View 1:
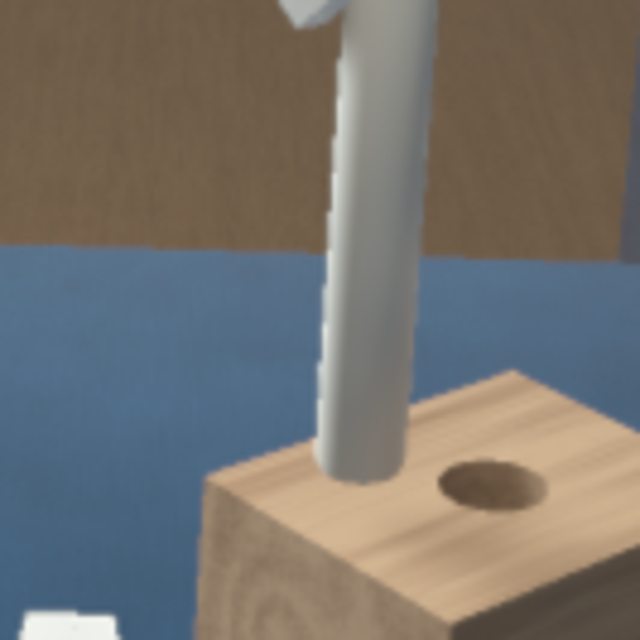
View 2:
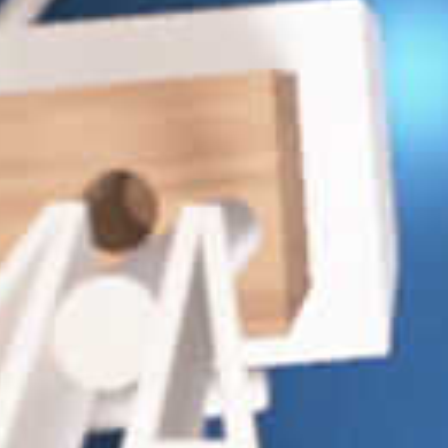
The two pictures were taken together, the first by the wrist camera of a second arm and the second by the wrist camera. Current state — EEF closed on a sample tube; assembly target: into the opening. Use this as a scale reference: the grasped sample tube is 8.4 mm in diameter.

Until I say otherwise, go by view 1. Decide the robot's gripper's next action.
Shift the sample tube 13 mm right and 9 mm farther from the camera. Then guide it straight in.
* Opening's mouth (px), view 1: x=493, y=485
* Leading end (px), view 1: x=359, y=466
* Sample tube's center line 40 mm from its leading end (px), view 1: x=387, y=56
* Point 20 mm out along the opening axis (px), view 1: x=509, y=291
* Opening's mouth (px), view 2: x=117, y=211
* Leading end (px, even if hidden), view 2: x=227, y=229
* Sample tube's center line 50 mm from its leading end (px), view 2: x=137, y=307
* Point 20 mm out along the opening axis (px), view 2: x=75, y=231
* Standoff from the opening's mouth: 5 mm
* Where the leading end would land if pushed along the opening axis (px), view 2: x=233, y=224
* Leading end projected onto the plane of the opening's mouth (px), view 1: x=356, y=517
